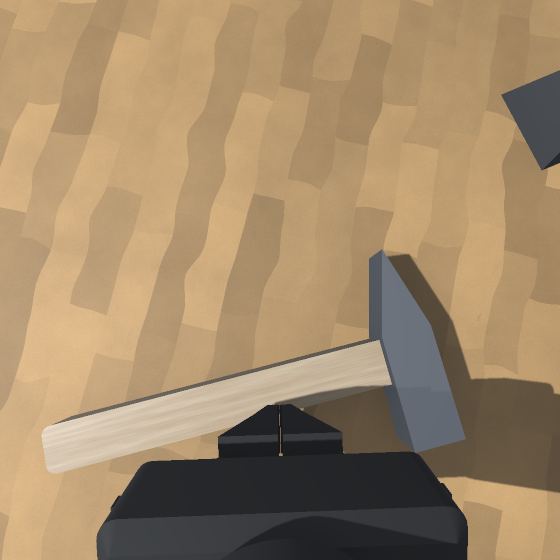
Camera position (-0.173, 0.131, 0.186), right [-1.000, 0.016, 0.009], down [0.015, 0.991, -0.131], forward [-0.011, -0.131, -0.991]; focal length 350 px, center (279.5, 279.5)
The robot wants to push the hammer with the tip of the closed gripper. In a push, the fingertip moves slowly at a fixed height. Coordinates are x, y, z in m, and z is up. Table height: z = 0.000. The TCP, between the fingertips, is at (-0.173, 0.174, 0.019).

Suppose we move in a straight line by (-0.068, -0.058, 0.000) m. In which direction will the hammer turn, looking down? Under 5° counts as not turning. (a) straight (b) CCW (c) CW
c
